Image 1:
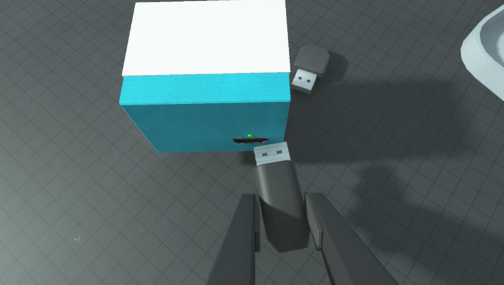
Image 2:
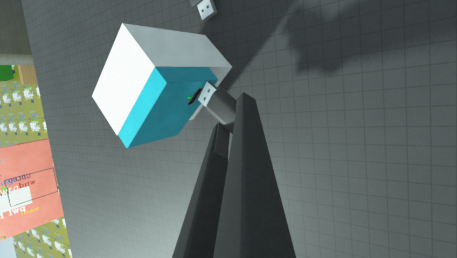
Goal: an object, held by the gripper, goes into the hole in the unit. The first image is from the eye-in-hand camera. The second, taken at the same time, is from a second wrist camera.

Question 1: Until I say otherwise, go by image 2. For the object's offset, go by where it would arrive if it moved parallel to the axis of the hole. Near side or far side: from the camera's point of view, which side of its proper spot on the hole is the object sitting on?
Near side
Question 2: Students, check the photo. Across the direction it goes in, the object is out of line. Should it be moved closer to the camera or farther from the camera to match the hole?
Farther
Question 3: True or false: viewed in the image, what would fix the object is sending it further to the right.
False
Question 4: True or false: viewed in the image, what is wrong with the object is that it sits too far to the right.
True
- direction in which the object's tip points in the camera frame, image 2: [-0.69, -0.64, 0.33]
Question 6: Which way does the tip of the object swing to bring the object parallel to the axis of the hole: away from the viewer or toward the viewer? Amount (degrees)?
4° toward
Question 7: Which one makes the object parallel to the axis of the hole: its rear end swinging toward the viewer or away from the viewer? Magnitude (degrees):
4° away
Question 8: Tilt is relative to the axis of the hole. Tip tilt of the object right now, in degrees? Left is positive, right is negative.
+9°
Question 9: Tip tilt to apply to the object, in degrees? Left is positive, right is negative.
-9°
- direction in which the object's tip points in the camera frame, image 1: [-0.17, -0.91, 0.37]
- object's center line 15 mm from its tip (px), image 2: [220, 105]
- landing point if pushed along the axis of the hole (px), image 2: [202, 87]
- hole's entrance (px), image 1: [250, 140]
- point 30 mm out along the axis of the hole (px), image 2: [222, 132]
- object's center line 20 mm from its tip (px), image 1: [279, 190]
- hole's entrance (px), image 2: [195, 96]
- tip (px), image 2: [204, 90]
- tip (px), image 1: [269, 145]
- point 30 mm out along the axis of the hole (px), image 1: [251, 210]
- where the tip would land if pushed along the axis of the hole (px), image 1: [269, 140]
